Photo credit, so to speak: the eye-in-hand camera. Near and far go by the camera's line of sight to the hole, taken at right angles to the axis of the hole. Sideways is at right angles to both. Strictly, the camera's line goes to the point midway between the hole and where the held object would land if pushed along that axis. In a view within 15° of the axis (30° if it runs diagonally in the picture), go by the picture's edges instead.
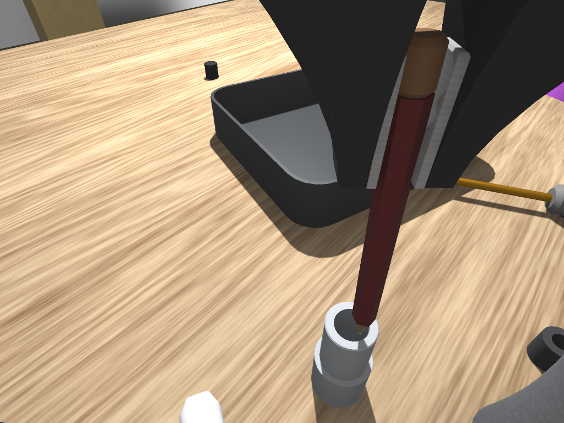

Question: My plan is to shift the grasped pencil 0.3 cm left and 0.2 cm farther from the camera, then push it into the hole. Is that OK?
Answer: Not yet. Swing the grasped pencil's top 2 deg right, pivoting on its leading end. Then make that move, and push it straight in.
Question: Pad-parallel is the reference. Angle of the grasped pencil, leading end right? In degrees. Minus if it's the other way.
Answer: 3
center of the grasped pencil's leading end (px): (359, 333)
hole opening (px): (351, 324)
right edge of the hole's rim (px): (369, 331)
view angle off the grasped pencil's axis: 29 deg
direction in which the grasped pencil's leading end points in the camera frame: [0.04, 0.74, 0.67]
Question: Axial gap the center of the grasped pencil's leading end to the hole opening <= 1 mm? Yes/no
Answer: yes
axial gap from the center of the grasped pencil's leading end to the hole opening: 0.0 cm
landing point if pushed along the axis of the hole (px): (359, 334)
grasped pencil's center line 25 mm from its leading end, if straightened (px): (373, 289)
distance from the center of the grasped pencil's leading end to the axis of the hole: 0.4 cm
